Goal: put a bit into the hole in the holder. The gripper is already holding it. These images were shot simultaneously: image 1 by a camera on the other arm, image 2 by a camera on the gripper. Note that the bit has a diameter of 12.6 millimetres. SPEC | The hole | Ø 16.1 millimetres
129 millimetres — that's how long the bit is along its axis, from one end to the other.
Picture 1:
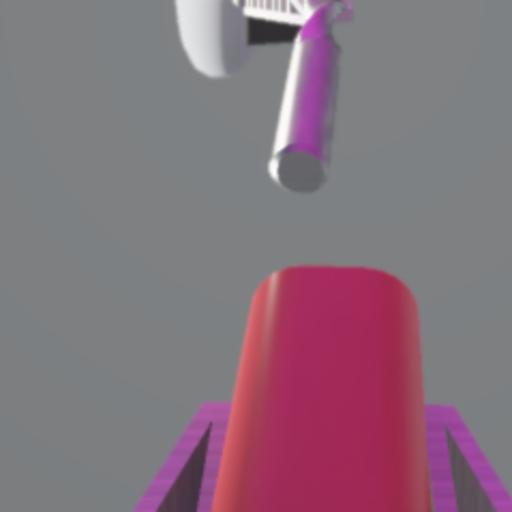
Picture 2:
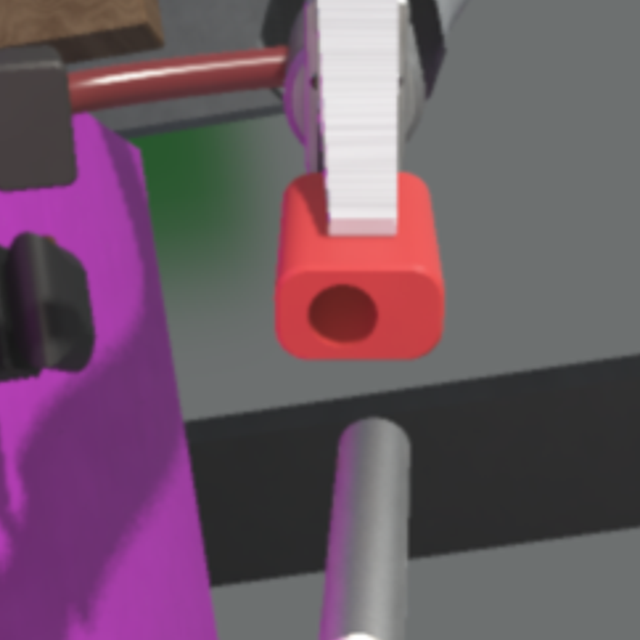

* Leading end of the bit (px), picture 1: [299, 171]
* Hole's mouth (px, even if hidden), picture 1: [335, 353]
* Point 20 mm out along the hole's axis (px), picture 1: [340, 277]
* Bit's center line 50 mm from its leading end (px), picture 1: [315, 70]
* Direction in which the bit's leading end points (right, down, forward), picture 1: [-0.06, 0.36, -0.93]
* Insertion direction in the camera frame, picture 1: [-0.05, 0.30, -0.95]
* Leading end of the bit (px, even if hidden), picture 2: [374, 444]
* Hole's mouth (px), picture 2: [342, 316]
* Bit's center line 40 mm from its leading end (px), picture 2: [364, 591]
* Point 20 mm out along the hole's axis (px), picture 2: [343, 360]
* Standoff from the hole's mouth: 67.6 mm
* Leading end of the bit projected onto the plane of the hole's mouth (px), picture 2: [366, 275]
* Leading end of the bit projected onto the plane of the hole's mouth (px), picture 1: [267, 381]
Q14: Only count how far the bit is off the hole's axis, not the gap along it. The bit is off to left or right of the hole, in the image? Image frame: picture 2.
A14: Right
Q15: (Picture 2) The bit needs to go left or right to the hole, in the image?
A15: Left
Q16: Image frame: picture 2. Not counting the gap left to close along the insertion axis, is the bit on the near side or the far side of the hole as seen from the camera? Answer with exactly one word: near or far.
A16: near
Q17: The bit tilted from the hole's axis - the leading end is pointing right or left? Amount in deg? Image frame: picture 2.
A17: Right, 4°
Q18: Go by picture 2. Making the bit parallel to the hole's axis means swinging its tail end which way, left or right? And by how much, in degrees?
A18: Right, 4°
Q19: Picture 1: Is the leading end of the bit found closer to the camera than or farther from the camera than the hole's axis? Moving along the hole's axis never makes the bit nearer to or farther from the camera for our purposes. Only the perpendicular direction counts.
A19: Farther
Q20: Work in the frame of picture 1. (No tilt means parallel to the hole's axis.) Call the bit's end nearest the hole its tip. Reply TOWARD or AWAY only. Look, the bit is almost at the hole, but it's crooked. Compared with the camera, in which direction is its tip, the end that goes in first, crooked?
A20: AWAY
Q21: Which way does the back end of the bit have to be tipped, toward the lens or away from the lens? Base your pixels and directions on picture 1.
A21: Away from the lens
